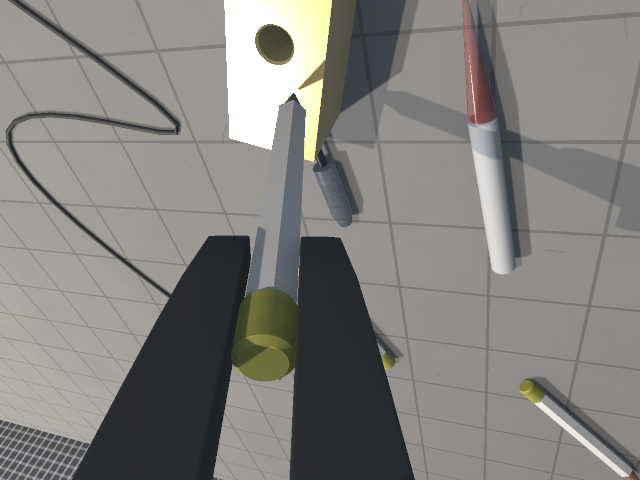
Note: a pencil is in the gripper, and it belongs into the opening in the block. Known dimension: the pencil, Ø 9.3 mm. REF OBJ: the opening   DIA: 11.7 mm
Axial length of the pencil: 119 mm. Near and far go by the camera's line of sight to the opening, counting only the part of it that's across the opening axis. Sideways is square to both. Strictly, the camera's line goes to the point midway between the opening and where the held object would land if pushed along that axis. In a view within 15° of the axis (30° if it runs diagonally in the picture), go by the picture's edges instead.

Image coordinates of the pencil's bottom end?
(293, 94)
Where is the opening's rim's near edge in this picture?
(283, 31)
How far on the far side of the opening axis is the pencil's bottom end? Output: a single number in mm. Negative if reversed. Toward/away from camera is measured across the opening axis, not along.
8.6
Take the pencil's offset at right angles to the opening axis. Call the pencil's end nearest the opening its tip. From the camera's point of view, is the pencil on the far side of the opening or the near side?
The far side
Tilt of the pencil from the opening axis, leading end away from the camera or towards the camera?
Away
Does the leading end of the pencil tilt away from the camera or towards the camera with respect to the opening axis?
Away
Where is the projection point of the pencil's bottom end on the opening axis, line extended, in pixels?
(272, 47)
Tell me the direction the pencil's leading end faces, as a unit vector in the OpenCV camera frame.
[-0.01, -0.55, 0.83]
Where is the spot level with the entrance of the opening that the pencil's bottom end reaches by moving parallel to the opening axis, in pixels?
(295, 92)
